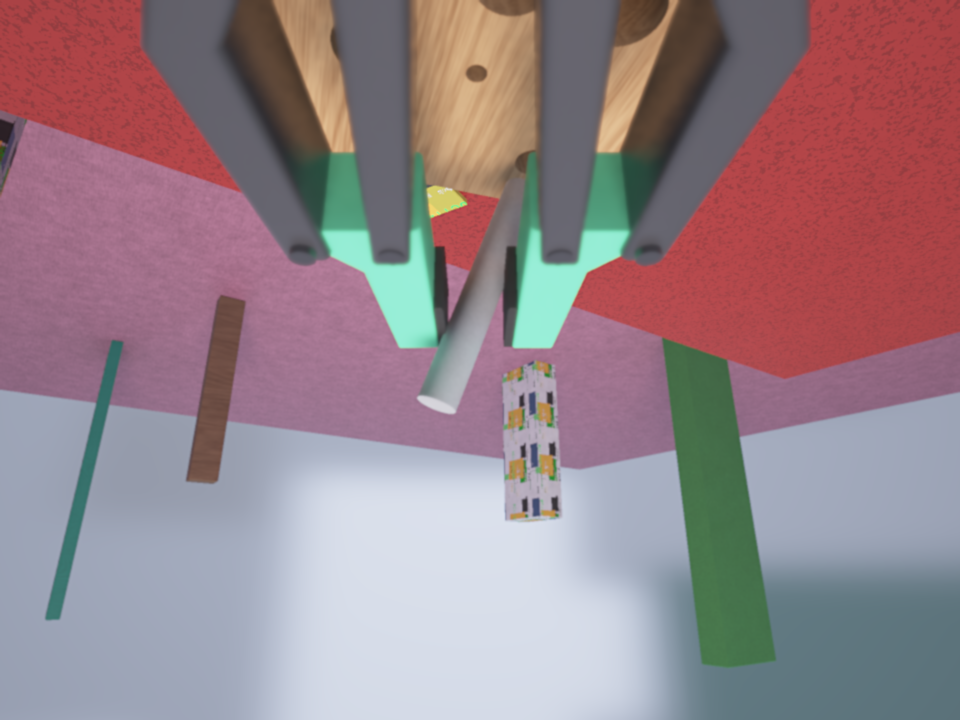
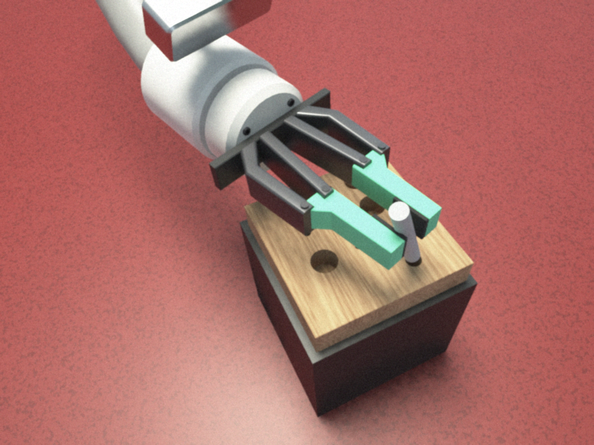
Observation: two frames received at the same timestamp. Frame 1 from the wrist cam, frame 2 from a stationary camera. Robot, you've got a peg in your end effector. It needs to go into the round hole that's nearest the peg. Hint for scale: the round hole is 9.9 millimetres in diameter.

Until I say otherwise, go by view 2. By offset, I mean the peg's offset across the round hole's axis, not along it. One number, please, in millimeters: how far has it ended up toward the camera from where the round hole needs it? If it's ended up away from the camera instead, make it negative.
+2.8 mm

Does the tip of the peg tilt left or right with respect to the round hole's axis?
Right

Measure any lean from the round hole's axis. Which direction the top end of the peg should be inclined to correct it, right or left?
It should be inclined to the right.

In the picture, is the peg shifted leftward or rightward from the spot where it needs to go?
It's shifted leftward.

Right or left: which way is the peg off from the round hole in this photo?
It's off to the left.

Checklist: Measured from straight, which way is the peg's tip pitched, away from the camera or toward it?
The tip is pitched 17.7° away from the camera.
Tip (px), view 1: x=522, y=190
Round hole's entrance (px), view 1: x=533, y=162
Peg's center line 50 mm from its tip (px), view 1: x=455, y=356
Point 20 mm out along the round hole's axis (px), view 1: x=535, y=226
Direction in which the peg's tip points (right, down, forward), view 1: [0.34, -0.88, 0.33]
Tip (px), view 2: x=412, y=254
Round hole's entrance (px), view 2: x=413, y=259
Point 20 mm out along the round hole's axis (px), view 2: x=418, y=240
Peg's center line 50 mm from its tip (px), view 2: x=402, y=221
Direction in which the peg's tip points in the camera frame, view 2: [0.30, 0.36, 0.88]
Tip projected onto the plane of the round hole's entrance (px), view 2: x=410, y=263
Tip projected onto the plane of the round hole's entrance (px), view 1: x=521, y=162

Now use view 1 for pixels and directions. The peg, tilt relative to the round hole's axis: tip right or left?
Right
